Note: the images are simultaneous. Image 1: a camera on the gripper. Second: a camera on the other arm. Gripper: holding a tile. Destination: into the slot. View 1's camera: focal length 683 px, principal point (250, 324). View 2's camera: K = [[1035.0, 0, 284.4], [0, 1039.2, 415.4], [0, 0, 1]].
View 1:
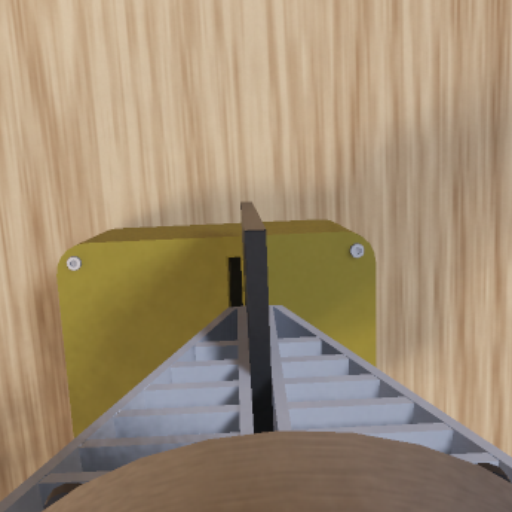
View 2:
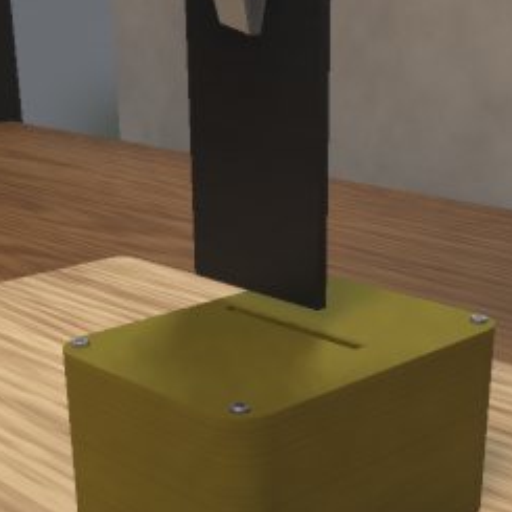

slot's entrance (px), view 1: (238, 336)
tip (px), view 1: (249, 284)
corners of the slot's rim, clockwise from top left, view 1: (228, 257), (240, 257), (247, 410), (235, 411)
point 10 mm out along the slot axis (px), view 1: (238, 344)
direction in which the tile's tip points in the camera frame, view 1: [-0.02, -0.22, 0.98]
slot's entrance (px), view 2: (289, 324)
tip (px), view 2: (257, 290)
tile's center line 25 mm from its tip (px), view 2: (255, 193)
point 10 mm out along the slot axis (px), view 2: (289, 285)
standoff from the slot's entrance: 4.5 mm
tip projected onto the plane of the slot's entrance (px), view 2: (257, 307)
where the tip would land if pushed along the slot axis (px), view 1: (249, 281)
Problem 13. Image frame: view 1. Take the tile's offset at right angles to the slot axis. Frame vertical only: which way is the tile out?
Toward the top
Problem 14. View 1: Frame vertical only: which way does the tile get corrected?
Toward the bottom
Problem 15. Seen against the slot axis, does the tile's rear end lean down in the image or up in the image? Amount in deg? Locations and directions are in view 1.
0.0°
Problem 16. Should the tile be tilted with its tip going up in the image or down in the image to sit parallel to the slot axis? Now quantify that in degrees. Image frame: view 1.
0.0°
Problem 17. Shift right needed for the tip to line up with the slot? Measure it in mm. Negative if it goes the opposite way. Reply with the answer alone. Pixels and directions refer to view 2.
+8.2
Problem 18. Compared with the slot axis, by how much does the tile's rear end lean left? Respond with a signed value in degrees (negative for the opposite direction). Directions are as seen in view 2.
0.0
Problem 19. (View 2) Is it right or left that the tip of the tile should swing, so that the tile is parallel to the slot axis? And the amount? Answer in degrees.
0.0°
